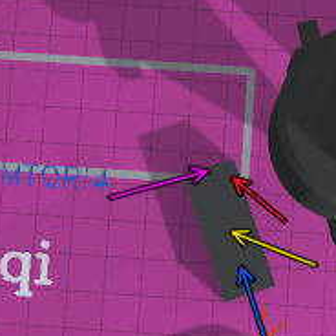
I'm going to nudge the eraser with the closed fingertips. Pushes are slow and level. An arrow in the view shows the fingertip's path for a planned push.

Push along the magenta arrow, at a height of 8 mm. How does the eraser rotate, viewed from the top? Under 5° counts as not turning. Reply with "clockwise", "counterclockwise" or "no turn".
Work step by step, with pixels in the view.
The push goes from (110, 197) to (206, 171).
In the view, it goes mostly right.
The center of mass is at (229, 230).
The push's line passes above the center of mass.
Pushing right, above the center of mass, turns it clockwise.
Answer: clockwise
